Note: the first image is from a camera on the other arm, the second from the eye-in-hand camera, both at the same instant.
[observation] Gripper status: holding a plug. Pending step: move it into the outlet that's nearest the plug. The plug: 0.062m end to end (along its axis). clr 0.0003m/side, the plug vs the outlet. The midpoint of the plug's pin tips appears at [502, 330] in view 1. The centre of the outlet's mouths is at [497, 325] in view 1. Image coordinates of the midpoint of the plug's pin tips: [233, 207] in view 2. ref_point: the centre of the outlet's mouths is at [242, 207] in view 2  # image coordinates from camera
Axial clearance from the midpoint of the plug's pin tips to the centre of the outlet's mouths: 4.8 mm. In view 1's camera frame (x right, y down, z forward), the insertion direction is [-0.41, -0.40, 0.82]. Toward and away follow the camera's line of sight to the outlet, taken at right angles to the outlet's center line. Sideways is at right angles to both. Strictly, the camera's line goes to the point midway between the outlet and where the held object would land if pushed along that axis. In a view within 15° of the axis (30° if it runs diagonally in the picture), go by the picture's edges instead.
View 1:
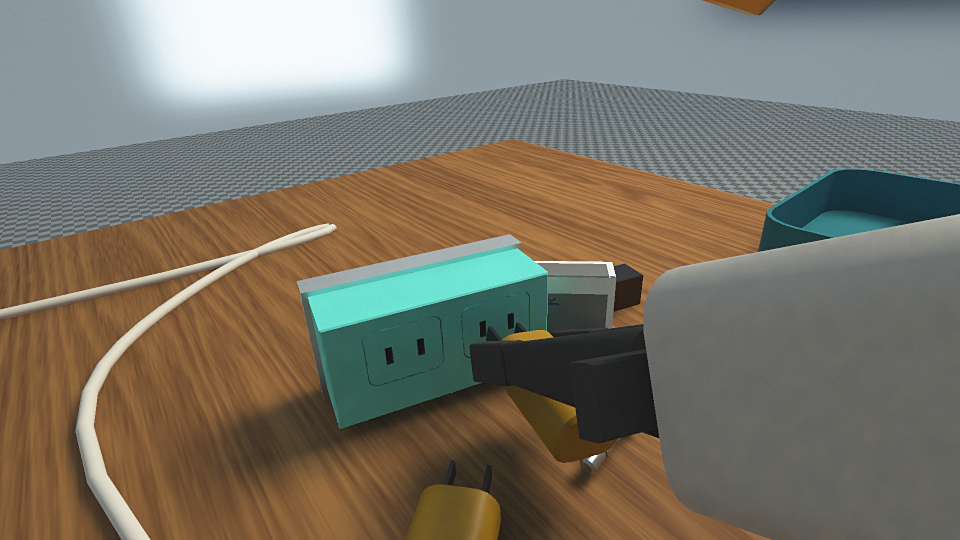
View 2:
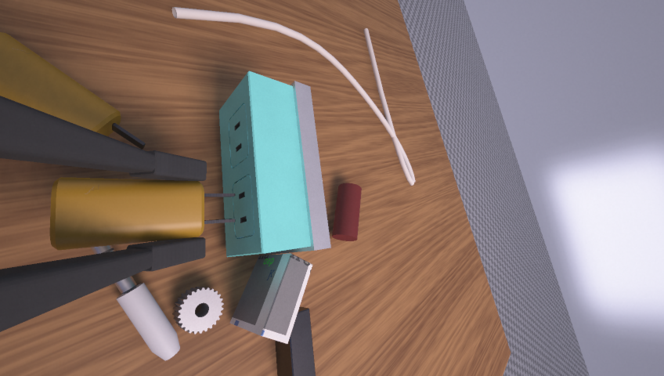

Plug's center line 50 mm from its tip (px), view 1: [571, 412]
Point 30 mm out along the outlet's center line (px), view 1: [533, 364]
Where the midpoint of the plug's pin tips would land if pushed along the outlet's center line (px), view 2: [242, 207]
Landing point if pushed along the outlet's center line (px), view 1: [497, 324]
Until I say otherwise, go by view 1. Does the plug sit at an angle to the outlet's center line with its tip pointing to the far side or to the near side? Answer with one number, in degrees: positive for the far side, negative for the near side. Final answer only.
-3
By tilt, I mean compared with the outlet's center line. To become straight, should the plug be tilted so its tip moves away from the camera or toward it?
It should be tilted so its tip moves away from the camera.
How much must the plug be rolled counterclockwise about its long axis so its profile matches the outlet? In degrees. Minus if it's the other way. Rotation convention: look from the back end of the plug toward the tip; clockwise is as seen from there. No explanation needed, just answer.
10
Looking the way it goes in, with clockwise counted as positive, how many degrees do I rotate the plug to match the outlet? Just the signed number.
-10
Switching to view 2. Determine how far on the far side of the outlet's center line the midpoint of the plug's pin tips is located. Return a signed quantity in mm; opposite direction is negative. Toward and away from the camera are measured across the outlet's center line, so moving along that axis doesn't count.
0
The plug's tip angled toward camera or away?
toward
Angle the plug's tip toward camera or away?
away
